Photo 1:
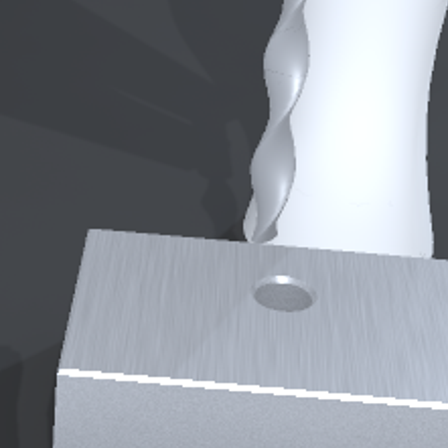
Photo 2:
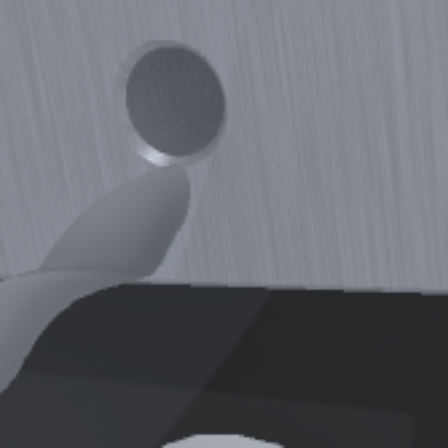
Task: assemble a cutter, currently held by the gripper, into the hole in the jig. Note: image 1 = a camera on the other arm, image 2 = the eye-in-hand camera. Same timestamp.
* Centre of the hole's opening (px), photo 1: (283, 293)
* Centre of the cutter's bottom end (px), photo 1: (264, 236)
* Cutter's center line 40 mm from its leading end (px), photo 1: (289, 36)
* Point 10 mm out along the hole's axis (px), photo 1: (288, 247)
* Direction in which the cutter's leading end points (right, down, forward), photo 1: [-0.10, 0.96, 0.25]
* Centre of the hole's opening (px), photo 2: (167, 105)
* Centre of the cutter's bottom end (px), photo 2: (170, 202)
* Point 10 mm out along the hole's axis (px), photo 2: (105, 137)
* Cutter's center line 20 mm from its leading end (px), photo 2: (35, 303)
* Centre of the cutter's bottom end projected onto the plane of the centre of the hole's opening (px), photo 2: (218, 175)
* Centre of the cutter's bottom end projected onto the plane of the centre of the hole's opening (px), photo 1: (260, 271)
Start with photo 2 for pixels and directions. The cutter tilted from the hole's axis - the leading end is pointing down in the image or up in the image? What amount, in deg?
Up, 5°
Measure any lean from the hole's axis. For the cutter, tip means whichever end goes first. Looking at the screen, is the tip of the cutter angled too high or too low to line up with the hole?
Too high
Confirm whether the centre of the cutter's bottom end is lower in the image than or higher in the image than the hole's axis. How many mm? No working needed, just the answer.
Lower, 8 mm
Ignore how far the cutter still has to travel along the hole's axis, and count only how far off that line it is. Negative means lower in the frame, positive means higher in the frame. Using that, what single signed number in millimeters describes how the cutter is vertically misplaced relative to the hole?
-8 mm
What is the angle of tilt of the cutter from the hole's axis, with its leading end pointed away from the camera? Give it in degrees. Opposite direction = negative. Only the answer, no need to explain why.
-4
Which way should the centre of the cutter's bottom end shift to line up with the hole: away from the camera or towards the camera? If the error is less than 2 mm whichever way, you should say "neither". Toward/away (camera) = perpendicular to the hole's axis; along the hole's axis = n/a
neither
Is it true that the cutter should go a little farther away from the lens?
Yes
